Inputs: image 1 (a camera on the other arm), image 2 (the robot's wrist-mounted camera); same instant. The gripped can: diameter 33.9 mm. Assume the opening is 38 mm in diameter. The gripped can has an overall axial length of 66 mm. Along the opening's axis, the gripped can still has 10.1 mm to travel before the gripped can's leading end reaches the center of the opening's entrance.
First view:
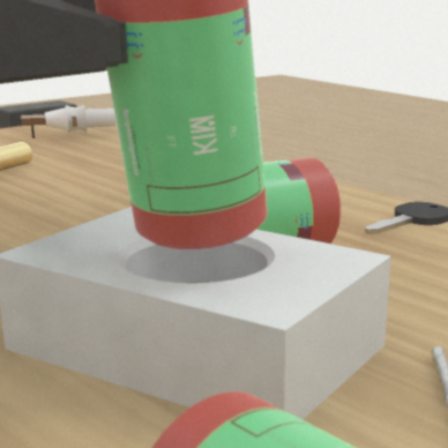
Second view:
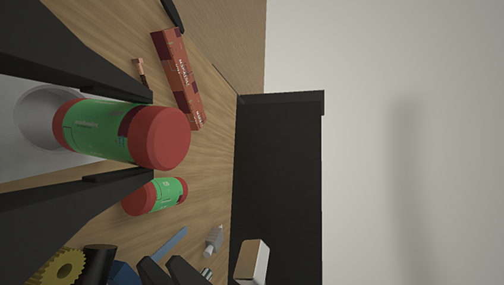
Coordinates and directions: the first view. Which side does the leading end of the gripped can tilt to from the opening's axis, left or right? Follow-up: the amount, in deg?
6° right
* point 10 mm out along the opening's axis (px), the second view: (74, 119)
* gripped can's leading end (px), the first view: (202, 224)
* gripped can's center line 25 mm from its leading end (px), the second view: (115, 130)
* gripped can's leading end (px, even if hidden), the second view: (83, 125)

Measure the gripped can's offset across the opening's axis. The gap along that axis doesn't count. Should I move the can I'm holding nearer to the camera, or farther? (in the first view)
I should move it farther.
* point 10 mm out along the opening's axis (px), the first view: (195, 218)
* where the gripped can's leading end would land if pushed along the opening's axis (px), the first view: (203, 261)
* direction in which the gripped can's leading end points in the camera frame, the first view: [0.05, 0.86, 0.51]
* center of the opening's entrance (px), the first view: (197, 254)
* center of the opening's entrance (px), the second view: (62, 120)

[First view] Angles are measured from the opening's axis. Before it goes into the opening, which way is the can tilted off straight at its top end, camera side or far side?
Camera side

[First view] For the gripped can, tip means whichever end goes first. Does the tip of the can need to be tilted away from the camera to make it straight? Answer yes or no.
no
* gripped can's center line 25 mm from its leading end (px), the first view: (189, 129)
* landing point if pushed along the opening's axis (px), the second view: (72, 125)

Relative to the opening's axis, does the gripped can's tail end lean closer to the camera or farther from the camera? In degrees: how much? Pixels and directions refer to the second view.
1° closer

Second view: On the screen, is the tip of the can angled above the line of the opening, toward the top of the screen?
Yes

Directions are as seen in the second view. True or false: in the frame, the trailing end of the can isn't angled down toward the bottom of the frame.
False
